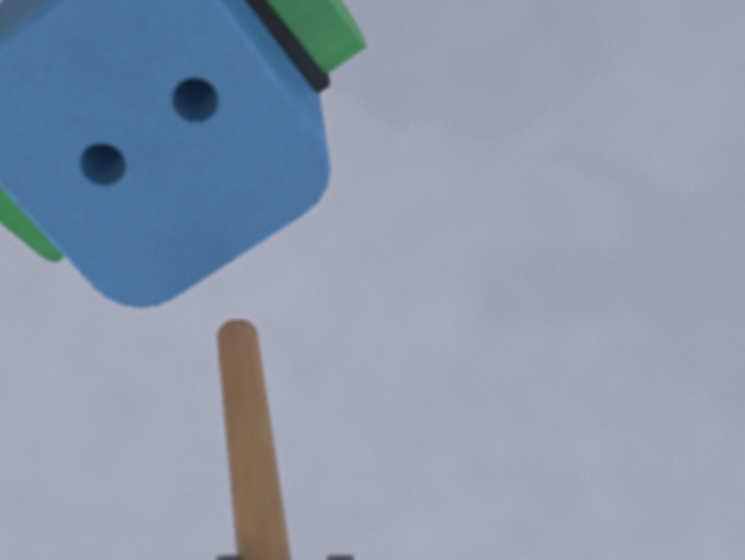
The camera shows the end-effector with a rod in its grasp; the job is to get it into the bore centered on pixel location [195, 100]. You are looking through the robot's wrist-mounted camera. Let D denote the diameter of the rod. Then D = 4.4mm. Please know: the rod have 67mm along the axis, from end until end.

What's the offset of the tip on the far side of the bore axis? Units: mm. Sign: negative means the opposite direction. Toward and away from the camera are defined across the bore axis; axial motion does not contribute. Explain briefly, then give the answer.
Tip at (237, 336), bore at (195, 100)
Gap along the axis ≈ 3.2 mm
Pushed straight in, it lands at (237, 321)
Its miss has a component of 217.5 px away from the camera
Scale that way ≈ 8.83 px/mm
Offset = 217.5 / 8.83 = 24.6 mm
So: 24.6
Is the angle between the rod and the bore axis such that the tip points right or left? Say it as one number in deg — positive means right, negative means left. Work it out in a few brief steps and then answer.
Tip at (237, 336)
30 mm back along its center line: (259, 522)
If it were straight, that would be at (234, 517)
The difference has a component of 25.4 px right
At about 11.7 px/mm, that's 25.4 / 11.7 = 2.2 mm
Its tail end leans asin(2.2 / 30) = 4° that way, so its tip points left
So: -4
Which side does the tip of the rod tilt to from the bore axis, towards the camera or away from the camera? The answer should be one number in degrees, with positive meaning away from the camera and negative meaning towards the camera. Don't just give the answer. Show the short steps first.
Tip at (237, 336)
30 mm back along its center line: (259, 522)
If it were straight, that would be at (234, 517)
The difference has a component of 4.7 px away from the camera
At about 9.07 px/mm, that's 4.7 / 9.07 = 0.5 mm
Its tail end leans asin(0.5 / 30) = 1° that way, so its tip points towards the camera
So: -1
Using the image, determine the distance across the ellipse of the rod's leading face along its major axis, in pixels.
42
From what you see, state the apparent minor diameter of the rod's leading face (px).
35
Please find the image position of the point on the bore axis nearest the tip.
(194, 111)
